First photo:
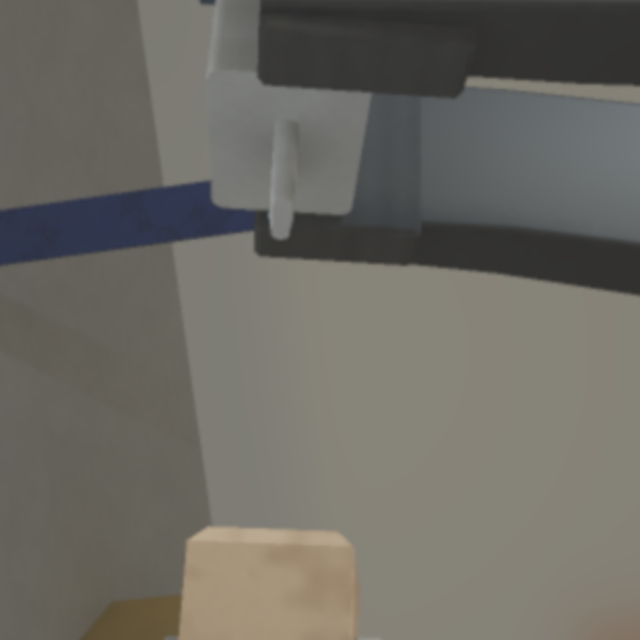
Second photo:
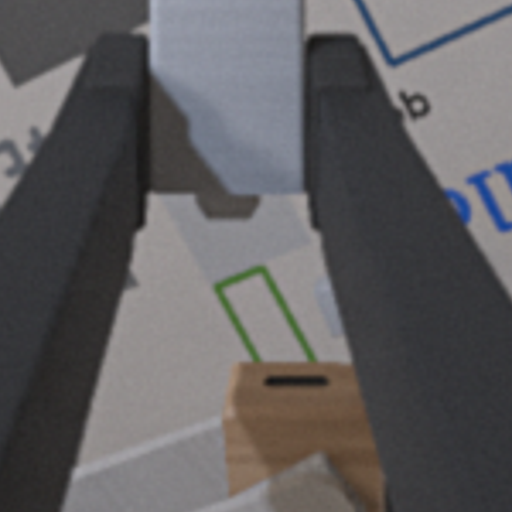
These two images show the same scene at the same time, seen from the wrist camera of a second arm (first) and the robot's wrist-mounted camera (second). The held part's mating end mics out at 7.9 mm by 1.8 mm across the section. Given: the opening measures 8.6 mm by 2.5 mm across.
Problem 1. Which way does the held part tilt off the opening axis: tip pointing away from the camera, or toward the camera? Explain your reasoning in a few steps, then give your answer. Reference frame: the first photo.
Tip at x=281, y=219
10 mm back along its center line: x=287, y=112
If it were straight, that would be at x=288, y=106
The difference has a component of 5.4 px away from the camera
At about 6.81 px/mm, that's 5.4 / 6.81 = 0.8 mm
Its back end leans asin(0.8 / 10) = 5° that way, so its tip points toward the camera
=> Toward
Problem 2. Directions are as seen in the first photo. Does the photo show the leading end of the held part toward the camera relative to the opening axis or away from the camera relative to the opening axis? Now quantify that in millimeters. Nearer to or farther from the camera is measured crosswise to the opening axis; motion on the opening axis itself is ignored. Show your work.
The first photo: tip at x=281, y=219, opening at x=277, y=548
The second photo: tip at x=227, y=217, opening at x=296, y=381
Let g be the gap along the axis, d the offset away from the first photo's camera, and s the offset to the right in the first photo
s ≈ -1.2 mm
In the first photo it looks 24.7 mm out along the axis: 0.99 g - 0.16 d = 24.7
In the second photo it looks -7.0 mm across the axis (right is positive): 1.0 d = -7.0
Solving: g = 23.8 mm, d = -7.0 mm
=> Toward, 7.0 mm
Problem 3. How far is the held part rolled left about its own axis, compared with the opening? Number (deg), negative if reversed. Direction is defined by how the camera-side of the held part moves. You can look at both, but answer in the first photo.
-7
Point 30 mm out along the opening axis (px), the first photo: x=298, y=192
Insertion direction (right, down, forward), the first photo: [-0.05, 0.94, -0.34]
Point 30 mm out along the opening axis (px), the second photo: x=281, y=173
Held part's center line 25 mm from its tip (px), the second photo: x=227, y=27
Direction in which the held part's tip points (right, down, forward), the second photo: [0.00, 0.93, 0.36]
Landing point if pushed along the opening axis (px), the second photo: x=242, y=378
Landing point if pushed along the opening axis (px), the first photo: x=261, y=531
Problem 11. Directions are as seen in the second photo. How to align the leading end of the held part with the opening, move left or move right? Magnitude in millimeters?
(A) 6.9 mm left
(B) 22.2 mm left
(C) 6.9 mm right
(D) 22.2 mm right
C
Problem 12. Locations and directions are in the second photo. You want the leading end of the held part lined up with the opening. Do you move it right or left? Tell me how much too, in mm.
Right, 6.9 mm
